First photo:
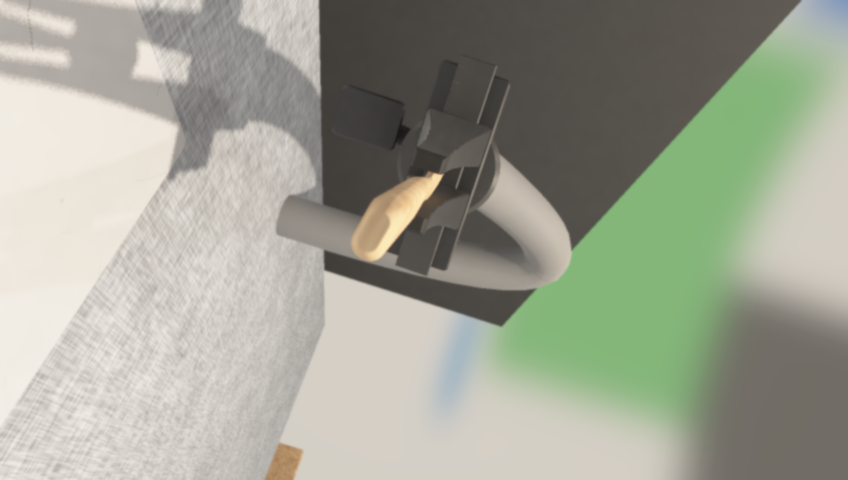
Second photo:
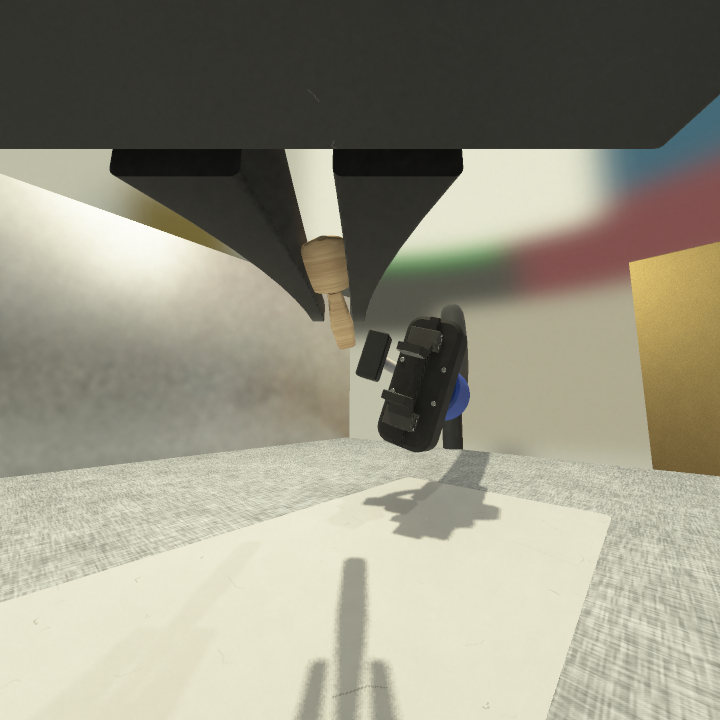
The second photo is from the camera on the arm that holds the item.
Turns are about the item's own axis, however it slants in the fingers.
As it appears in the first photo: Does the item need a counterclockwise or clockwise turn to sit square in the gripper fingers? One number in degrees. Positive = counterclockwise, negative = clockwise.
13

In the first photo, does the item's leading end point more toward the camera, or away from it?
Toward

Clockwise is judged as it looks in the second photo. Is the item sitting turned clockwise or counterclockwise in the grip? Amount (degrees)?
Counterclockwise, 13 degrees
